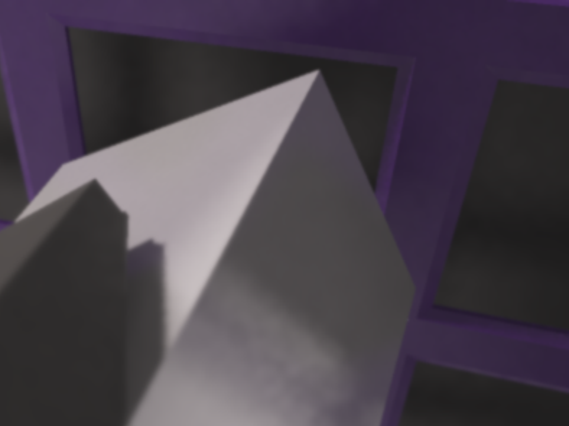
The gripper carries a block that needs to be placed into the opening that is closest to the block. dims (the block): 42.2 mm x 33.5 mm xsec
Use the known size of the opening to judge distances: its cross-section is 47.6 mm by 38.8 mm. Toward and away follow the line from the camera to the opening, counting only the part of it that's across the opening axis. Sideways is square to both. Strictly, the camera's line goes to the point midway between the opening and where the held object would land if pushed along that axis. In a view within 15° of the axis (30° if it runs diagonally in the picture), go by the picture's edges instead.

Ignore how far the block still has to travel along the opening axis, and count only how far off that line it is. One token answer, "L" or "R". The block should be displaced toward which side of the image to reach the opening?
L

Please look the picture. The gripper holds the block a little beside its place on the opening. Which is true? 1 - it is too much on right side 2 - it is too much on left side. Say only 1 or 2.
1

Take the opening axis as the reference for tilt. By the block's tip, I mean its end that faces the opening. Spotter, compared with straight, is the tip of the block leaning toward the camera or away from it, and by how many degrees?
Toward the camera, 4.2°

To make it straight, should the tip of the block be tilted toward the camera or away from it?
The tip should be tilted 4.2° away from the camera.

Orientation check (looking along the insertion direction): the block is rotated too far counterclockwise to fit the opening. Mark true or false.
True
